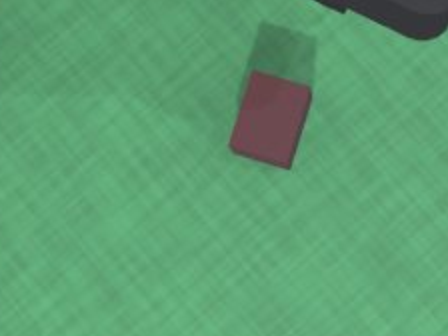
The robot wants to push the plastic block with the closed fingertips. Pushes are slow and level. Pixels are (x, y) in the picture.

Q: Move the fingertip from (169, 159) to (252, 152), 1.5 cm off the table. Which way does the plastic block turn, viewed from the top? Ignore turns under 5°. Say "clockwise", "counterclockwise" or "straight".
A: counterclockwise
